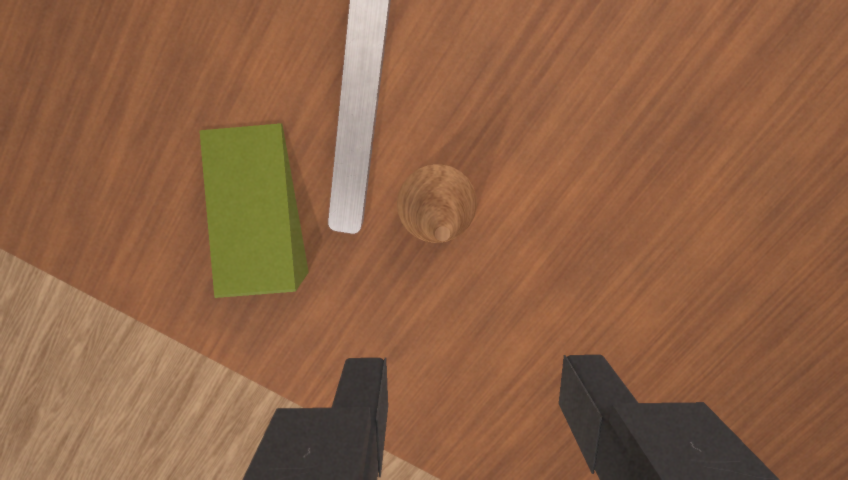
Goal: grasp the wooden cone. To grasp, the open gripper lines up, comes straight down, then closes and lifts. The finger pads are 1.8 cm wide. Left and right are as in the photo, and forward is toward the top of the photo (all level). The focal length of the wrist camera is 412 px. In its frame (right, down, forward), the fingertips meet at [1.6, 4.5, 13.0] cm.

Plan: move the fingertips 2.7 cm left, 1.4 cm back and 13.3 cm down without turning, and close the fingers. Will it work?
No.
